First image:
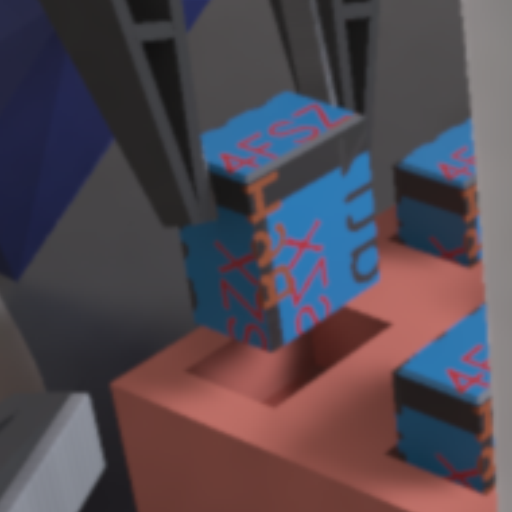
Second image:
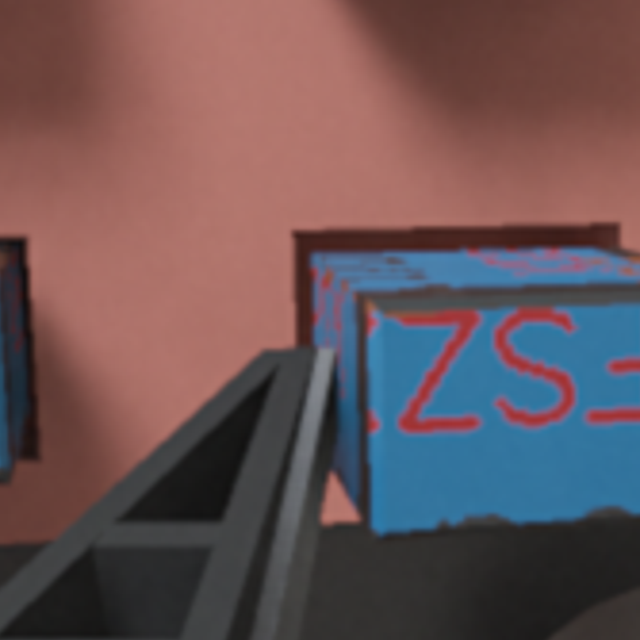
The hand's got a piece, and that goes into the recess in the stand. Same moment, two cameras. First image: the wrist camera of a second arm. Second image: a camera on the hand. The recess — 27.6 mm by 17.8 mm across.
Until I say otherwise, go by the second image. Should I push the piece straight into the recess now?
Yes. It's lined up and straight, so guide it straight in.
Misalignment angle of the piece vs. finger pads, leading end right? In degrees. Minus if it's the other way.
-14.5
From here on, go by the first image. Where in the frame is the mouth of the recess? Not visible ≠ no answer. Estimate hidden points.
(291, 347)
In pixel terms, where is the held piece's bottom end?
(290, 305)
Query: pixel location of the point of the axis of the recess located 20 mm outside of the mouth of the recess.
(276, 233)
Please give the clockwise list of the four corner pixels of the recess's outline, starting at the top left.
(183, 371), (306, 291), (393, 324), (274, 408)
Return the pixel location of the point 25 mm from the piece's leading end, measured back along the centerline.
(270, 156)
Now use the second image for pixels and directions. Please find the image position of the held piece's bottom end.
(470, 345)
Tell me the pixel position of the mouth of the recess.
(461, 333)
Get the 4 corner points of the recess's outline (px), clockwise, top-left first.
(291, 229), (621, 222), (619, 429), (298, 447)
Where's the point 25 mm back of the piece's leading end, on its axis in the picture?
(552, 402)
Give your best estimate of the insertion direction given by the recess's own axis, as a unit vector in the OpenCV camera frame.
[-0.25, -0.18, 0.95]
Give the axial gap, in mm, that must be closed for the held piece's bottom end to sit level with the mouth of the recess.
7.2 mm
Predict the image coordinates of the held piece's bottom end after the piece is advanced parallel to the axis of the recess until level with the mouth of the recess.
(452, 332)
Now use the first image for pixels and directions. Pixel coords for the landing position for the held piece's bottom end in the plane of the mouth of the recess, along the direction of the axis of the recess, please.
(295, 344)
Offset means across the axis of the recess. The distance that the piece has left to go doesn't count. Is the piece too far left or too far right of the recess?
right
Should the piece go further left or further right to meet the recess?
left
